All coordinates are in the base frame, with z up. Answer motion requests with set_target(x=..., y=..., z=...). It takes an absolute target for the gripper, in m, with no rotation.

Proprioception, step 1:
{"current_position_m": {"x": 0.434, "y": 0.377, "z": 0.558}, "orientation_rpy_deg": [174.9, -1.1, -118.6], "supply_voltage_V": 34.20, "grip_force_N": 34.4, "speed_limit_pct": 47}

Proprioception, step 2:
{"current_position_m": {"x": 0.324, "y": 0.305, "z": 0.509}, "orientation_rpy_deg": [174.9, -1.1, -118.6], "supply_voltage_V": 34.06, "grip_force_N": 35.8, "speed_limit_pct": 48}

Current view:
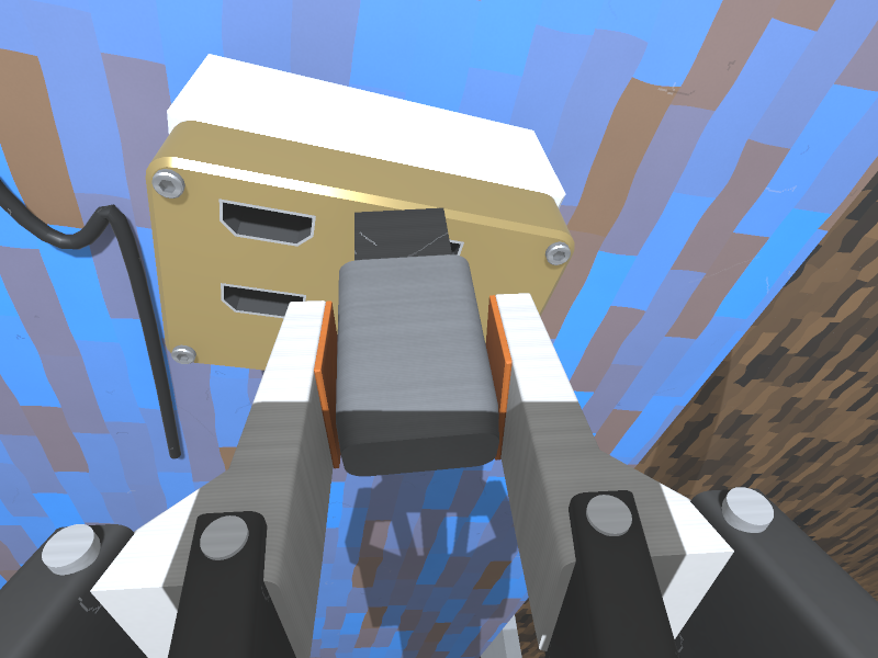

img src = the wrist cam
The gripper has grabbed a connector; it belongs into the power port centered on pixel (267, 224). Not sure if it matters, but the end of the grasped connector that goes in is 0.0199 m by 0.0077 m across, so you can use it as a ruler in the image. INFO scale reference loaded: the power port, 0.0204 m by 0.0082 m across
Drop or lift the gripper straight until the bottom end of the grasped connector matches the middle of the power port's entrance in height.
set_target(x=0.324, y=0.305, z=0.501)
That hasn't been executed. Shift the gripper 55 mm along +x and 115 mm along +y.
set_target(x=0.379, y=0.420, z=0.509)
